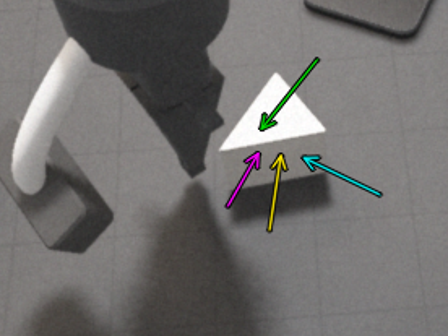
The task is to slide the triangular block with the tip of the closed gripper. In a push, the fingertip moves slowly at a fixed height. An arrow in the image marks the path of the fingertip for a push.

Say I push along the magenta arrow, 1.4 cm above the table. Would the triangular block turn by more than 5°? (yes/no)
yes
